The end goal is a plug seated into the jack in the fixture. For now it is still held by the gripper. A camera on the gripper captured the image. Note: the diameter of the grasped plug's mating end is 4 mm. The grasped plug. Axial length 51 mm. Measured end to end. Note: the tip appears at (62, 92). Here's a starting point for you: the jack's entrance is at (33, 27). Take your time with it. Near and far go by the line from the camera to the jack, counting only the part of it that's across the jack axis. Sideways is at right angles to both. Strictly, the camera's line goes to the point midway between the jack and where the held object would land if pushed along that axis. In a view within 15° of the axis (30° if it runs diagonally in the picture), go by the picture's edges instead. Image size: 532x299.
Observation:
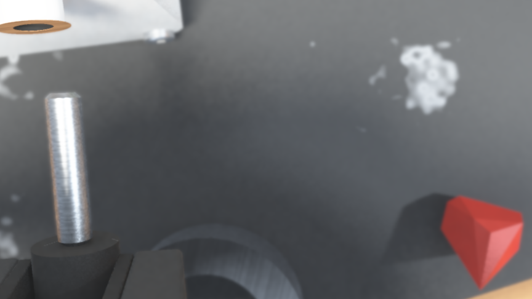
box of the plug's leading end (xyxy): [49, 92, 75, 93]
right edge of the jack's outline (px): (53, 26)
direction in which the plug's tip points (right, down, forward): [-0.03, -0.99, -0.15]
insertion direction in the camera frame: [-0.12, -0.99, -0.08]
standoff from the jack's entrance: 8 mm
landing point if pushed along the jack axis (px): (52, 20)
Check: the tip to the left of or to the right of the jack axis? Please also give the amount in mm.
right, 2 mm
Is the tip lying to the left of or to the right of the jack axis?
right
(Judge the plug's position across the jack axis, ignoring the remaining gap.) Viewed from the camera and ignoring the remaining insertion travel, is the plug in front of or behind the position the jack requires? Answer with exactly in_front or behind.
in_front
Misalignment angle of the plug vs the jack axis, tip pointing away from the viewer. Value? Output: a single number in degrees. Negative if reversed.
-6
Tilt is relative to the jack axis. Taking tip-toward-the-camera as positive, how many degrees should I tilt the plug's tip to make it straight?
-6 degrees
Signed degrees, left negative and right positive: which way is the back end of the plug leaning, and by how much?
-3°
